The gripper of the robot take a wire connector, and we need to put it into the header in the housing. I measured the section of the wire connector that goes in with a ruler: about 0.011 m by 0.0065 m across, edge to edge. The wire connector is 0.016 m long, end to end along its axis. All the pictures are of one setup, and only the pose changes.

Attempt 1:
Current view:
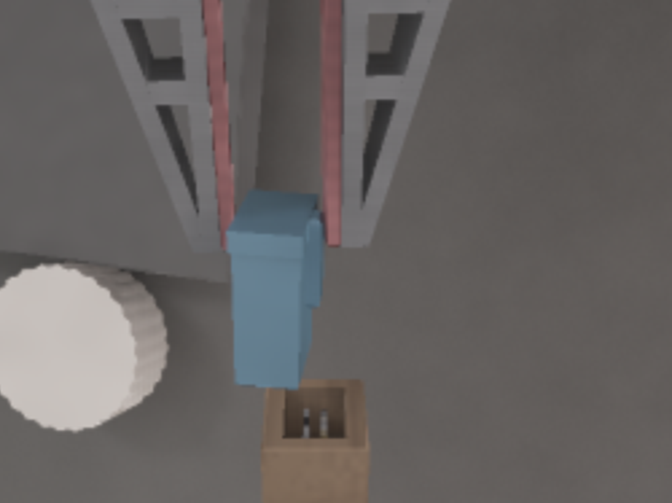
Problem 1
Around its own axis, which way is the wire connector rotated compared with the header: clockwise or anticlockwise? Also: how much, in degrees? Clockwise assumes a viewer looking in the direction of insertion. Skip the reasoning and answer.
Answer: 7 degrees clockwise
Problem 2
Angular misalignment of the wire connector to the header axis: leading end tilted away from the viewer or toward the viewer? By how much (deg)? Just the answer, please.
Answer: 0 degrees
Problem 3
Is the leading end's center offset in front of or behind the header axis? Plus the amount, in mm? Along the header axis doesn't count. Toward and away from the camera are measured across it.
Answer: 1 mm in front
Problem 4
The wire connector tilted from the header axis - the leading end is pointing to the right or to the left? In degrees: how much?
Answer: 2 degrees left
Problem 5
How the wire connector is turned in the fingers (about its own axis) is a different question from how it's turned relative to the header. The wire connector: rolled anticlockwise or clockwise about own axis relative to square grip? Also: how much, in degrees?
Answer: 11 degrees clockwise
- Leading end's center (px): (274, 364)
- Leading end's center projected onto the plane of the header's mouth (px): (276, 418)
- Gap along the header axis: 6 mm

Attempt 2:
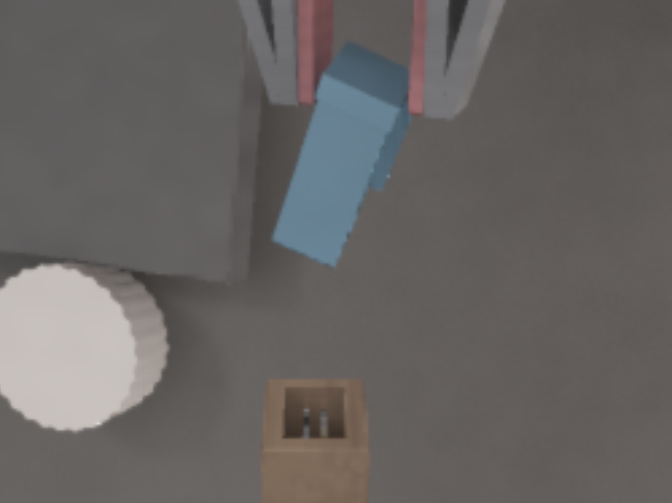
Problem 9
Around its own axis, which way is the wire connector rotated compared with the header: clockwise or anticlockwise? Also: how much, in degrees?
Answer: 11 degrees clockwise
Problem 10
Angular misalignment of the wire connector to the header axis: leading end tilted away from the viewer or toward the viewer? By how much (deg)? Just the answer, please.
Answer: 6 degrees away
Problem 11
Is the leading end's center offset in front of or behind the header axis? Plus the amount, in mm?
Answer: 2 mm behind
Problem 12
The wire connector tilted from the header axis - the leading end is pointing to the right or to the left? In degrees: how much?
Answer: 20 degrees left
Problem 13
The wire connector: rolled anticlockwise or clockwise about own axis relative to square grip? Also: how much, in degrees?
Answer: 9 degrees anticlockwise
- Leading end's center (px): (313, 234)
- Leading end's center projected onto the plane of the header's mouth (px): (314, 404)
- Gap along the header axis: 19 mm

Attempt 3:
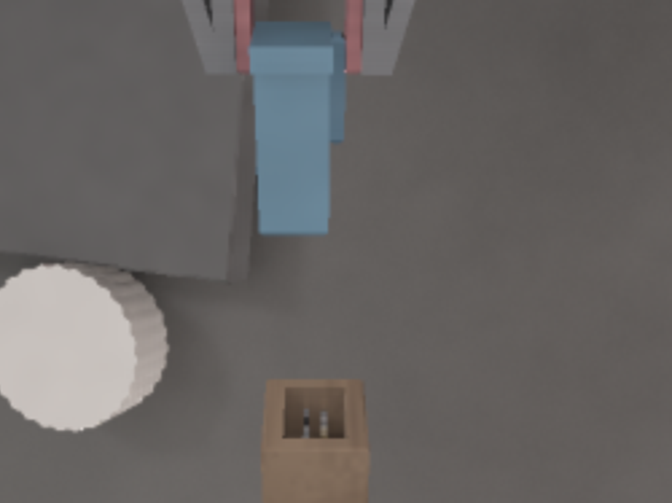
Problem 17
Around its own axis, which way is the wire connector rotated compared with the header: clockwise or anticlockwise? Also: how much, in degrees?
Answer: 0 degrees
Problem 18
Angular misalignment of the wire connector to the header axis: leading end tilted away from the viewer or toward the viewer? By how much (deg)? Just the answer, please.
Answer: 0 degrees
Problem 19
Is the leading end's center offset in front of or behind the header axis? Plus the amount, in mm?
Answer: 2 mm behind
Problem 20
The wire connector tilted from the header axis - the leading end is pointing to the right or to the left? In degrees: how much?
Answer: 0 degrees
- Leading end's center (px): (295, 216)
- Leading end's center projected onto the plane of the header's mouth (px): (297, 404)
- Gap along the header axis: 21 mm

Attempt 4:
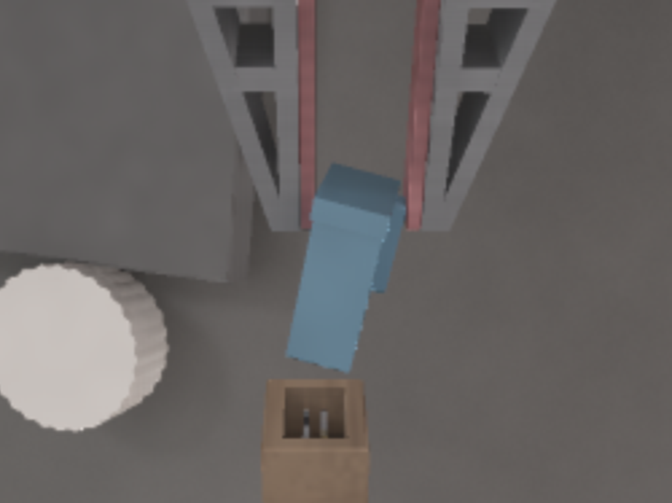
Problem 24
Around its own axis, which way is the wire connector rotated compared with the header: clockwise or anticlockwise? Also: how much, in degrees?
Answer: 8 degrees clockwise
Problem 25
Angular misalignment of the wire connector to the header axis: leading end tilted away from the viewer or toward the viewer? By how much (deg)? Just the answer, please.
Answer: 1 degree toward
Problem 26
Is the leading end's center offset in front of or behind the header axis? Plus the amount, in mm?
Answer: 2 mm in front
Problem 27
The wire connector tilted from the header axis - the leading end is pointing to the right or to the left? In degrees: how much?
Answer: 12 degrees left
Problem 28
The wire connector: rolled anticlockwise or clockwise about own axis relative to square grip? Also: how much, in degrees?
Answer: 8 degrees clockwise
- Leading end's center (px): (324, 344)
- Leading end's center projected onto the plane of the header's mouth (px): (324, 421)
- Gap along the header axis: 9 mm

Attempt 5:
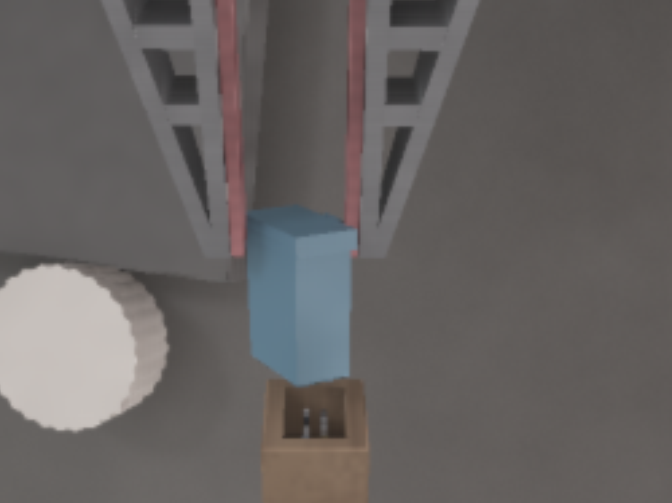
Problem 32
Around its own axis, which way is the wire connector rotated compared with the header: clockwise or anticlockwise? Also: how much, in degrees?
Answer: 30 degrees anticlockwise
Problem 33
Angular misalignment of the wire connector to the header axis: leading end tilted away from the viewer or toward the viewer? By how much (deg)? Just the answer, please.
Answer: 5 degrees toward
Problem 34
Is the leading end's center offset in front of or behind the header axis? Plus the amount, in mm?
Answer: 4 mm behind
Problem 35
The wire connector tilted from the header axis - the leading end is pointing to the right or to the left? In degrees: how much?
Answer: 0 degrees
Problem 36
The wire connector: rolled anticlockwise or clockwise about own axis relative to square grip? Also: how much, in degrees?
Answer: 30 degrees anticlockwise
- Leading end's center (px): (299, 367)
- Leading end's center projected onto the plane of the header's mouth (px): (299, 394)
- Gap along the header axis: 3 mm

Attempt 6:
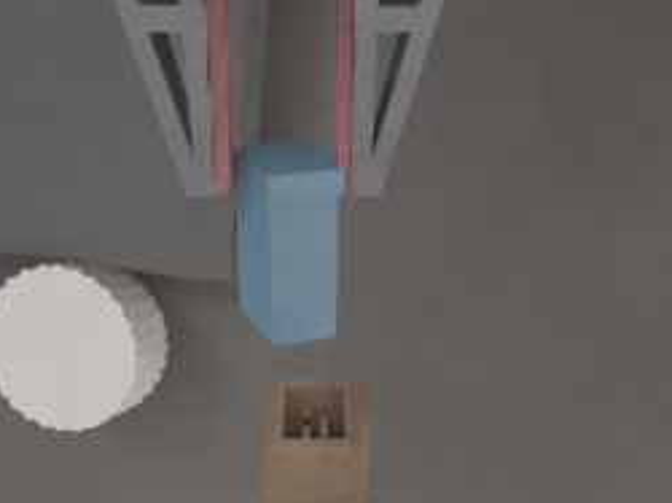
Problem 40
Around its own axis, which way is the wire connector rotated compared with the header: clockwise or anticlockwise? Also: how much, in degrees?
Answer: 20 degrees anticlockwise
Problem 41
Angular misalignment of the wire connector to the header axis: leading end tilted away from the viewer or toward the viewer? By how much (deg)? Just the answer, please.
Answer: 3 degrees toward
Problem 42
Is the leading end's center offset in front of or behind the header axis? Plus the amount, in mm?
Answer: 3 mm in front
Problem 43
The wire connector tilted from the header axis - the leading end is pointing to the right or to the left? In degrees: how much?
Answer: 0 degrees
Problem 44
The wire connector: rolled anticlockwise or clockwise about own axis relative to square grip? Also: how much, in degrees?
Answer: 20 degrees anticlockwise
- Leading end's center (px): (287, 324)
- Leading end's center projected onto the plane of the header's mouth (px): (289, 423)
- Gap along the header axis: 11 mm

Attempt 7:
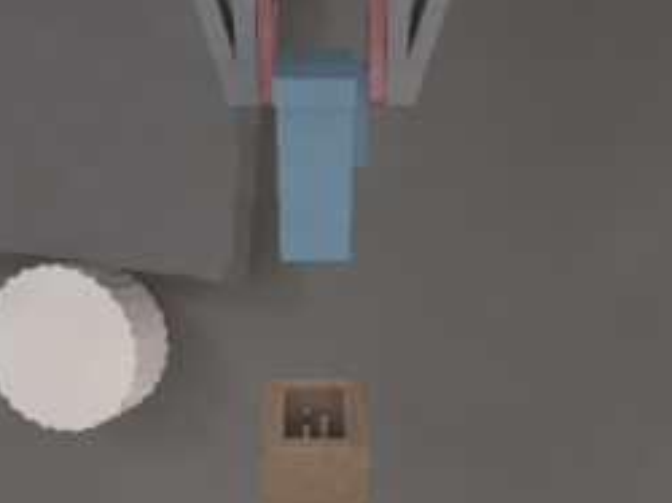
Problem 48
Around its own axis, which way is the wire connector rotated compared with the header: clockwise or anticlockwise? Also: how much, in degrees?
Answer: 0 degrees
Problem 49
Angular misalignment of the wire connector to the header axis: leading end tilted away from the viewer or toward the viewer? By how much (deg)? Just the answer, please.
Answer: 0 degrees
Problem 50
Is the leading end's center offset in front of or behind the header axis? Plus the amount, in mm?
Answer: 0 mm
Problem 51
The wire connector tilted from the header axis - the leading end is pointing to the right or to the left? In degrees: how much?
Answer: 0 degrees
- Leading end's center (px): (314, 243)
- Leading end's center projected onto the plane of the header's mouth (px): (315, 411)
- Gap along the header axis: 19 mm

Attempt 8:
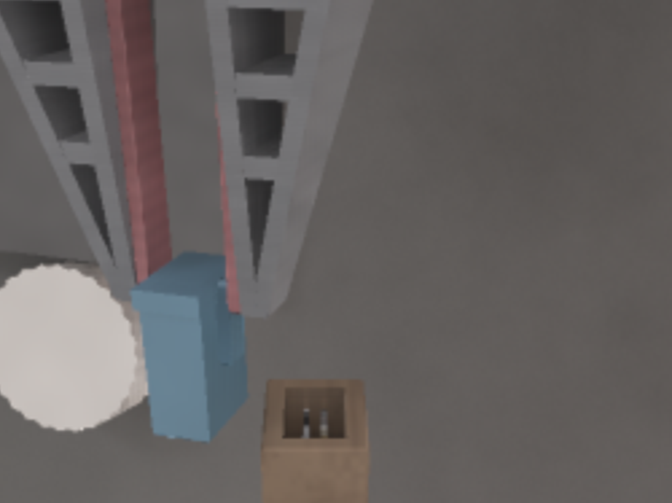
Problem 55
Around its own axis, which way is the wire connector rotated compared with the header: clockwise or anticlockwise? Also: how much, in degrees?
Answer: 18 degrees clockwise
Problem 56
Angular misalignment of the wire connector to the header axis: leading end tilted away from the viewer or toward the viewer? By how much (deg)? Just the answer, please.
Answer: 3 degrees toward
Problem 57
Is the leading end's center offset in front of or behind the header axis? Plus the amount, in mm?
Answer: 1 mm in front
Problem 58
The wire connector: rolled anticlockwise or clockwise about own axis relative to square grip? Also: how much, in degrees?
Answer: 0 degrees
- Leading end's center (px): (202, 417)
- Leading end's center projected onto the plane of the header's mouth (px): (202, 421)
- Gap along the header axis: 0 mm
